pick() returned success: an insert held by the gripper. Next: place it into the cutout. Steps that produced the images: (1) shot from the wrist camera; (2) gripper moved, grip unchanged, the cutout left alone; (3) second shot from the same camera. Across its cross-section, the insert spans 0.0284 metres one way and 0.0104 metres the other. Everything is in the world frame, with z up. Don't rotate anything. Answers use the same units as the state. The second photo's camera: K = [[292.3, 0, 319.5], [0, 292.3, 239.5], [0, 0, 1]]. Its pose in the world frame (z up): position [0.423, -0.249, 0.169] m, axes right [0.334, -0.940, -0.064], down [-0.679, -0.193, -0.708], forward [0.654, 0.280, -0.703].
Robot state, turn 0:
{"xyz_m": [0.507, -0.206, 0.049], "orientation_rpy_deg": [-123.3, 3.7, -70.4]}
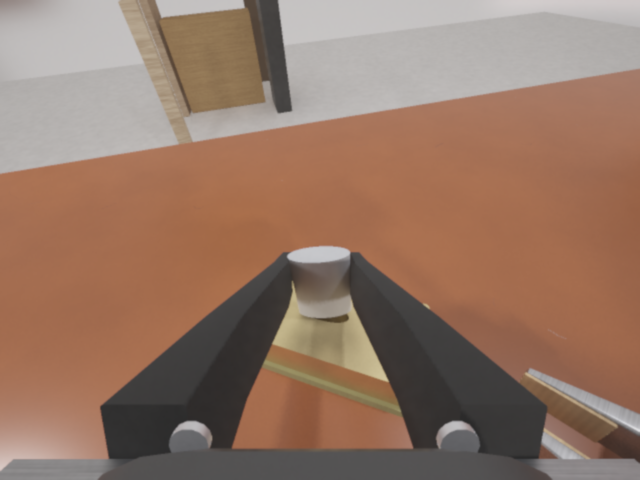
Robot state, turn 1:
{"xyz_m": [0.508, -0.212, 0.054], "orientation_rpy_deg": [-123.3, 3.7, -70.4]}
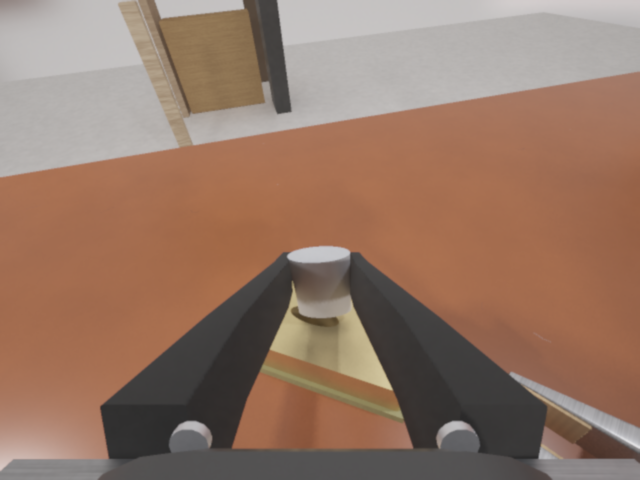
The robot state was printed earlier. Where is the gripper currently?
[0.508, -0.212, 0.054]

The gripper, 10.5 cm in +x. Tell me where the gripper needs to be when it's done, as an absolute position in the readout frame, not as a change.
[0.613, -0.212, 0.054]

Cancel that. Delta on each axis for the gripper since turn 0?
[0.001, -0.006, 0.005]
